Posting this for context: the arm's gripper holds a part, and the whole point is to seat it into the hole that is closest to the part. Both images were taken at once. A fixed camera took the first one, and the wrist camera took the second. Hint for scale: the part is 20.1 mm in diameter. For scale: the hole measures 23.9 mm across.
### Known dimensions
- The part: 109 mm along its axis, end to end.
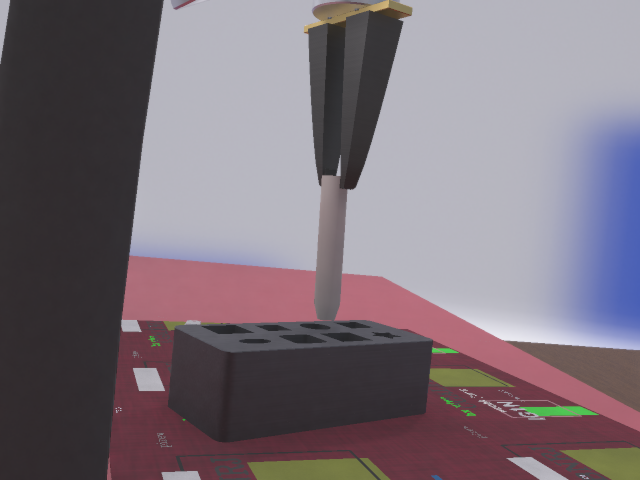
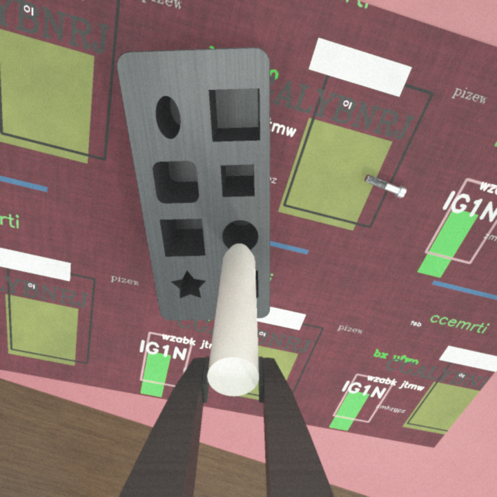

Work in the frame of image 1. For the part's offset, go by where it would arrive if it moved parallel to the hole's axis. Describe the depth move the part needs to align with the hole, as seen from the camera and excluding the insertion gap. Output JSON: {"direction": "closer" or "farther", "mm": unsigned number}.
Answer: {"direction": "closer", "mm": 4.7}

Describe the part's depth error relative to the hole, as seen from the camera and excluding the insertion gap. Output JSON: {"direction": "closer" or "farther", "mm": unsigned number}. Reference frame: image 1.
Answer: {"direction": "farther", "mm": 4.7}

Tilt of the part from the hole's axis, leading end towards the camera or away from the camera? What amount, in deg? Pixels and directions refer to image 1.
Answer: away, 1°

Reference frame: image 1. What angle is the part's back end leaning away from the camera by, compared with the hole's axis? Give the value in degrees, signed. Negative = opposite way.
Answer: -1

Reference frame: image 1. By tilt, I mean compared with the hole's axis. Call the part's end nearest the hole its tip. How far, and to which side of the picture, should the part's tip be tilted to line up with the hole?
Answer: 2° to the left

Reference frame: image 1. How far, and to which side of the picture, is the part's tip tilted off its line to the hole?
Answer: 2° to the right
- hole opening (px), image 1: (315, 326)
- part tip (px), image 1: (326, 318)
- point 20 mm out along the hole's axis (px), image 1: (317, 300)
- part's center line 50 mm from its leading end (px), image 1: (330, 254)
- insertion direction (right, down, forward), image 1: [-0.09, 0.99, 0.05]
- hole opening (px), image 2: (240, 236)
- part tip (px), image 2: (239, 252)
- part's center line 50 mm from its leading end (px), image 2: (237, 294)
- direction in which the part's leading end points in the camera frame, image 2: [0.00, -0.43, 0.90]
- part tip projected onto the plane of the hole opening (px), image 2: (239, 248)
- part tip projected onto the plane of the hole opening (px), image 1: (325, 326)

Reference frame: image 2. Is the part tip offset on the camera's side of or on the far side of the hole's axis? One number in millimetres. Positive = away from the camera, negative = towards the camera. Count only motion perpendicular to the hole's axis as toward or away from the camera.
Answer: 9.0

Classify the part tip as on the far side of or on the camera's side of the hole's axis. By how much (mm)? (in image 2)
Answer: far side, 9.0 mm
